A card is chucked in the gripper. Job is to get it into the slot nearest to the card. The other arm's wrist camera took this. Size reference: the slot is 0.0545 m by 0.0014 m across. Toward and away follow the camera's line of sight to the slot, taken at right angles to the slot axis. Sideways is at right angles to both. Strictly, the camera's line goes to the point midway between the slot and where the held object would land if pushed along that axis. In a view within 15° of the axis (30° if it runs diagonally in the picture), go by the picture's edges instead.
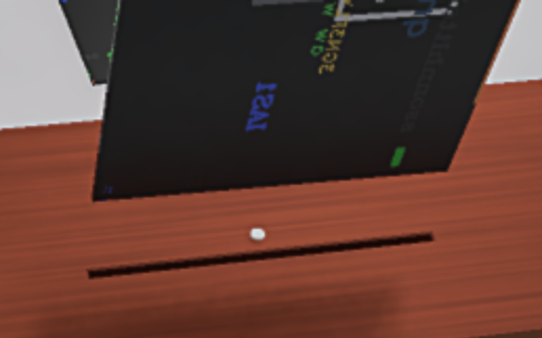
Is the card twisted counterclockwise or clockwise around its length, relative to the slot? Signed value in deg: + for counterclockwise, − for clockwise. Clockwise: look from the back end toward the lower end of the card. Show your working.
Across its lower end, its midline runs from x=101, y=200 to x=437, y=171
Matched to the slot, that would run from x=102, y=203 to x=435, y=168
So it's rolled about 2° clockwise
Final answer: -2
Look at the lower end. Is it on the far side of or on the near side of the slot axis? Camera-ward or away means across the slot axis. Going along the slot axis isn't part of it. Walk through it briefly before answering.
Lower end at x=271, y=185, slot at x=264, y=254
Gap along the axis ≈ 9.1 mm
Pushed straight in, it lands at x=255, y=229
Its miss has a component of 21.2 px to the far side
Scale that way ≈ 5.0 px/mm
Offset = 21.2 / 5.0 = 4.2 mm
Final answer: Far side
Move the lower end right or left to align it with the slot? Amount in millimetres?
Right, 2.6 mm
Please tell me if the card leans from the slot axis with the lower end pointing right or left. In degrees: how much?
Right, 4°
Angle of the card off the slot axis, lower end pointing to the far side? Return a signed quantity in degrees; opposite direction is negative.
-6
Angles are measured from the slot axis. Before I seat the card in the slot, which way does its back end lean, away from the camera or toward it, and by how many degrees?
Away from the camera, by 6 degrees.
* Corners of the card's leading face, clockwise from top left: x=100, y=198, x=436, y=169, x=438, y=173, x=101, y=202
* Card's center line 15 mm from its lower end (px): x=297, y=94
